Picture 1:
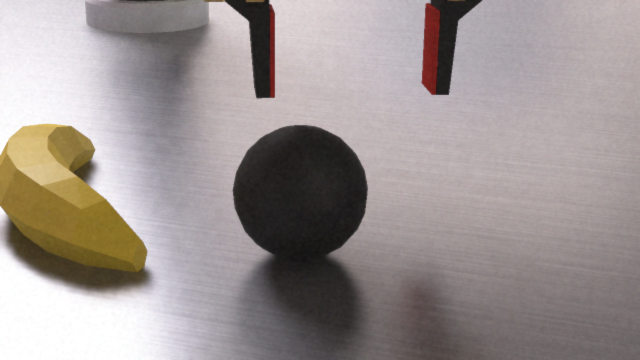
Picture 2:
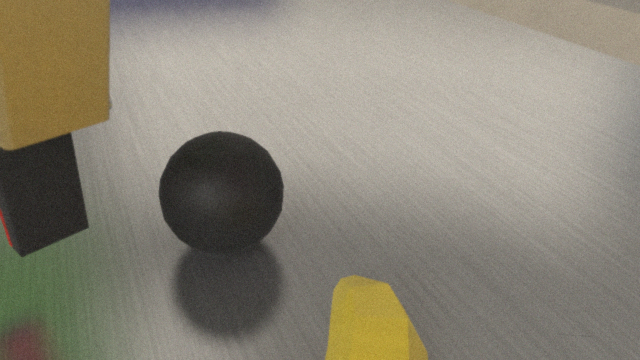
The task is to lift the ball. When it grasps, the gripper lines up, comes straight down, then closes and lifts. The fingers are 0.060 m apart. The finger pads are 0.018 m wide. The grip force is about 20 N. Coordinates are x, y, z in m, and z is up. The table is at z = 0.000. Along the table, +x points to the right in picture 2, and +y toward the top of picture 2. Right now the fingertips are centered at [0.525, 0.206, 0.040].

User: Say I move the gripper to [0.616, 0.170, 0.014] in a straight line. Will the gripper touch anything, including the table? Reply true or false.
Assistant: true
